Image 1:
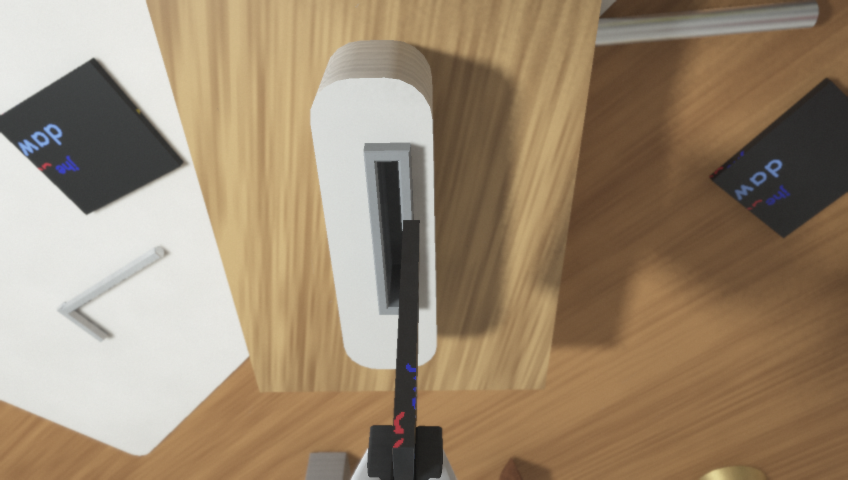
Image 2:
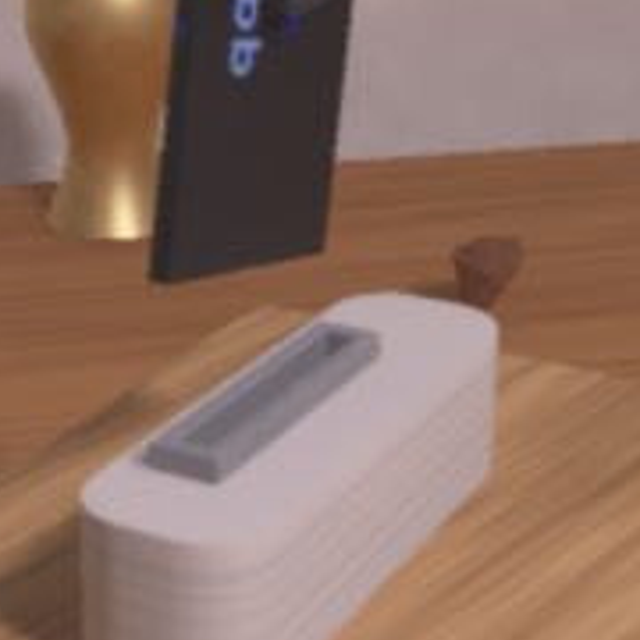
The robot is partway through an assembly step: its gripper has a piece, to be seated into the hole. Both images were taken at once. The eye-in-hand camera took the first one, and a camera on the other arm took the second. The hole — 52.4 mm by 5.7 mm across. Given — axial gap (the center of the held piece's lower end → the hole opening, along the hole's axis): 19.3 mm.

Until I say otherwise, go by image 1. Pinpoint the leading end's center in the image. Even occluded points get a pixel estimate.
[411, 285]
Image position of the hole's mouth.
[392, 241]
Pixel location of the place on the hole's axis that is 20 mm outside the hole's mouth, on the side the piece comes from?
[389, 287]
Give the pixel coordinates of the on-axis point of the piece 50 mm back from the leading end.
[405, 476]
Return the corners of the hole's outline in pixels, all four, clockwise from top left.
[376, 162], [398, 162], [406, 308], [388, 308]
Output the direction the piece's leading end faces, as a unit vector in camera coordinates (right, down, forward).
[0.01, -0.74, 0.67]
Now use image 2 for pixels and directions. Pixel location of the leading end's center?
[241, 267]
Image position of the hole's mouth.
[271, 382]
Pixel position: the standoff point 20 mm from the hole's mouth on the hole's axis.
[273, 269]
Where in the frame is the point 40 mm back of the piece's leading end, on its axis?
[268, 23]
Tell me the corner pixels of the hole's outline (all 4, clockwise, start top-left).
[176, 437], [327, 328], [356, 334], [208, 445]
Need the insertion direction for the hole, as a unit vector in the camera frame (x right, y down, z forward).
[0.01, 0.95, 0.31]
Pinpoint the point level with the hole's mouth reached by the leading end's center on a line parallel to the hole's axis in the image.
[240, 375]
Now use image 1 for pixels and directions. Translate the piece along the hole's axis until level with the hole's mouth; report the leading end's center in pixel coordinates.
[413, 241]
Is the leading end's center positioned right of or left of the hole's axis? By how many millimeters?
Right, 5.9 mm
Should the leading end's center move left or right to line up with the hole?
Left
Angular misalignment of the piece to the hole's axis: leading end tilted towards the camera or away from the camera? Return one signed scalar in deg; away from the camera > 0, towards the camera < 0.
-11
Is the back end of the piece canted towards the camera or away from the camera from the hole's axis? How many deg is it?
Away, 11°
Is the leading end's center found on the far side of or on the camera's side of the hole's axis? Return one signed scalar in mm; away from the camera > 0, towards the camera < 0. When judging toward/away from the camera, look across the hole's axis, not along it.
-0.4
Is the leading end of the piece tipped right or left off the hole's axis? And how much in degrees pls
0°
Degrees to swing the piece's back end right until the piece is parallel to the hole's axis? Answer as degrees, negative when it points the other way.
0
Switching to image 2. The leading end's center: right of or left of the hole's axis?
Left
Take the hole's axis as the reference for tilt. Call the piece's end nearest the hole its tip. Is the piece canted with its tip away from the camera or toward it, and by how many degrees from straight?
Tip toward the camera, 10°
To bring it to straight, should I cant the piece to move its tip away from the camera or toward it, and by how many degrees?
Tip away from the camera, 10°
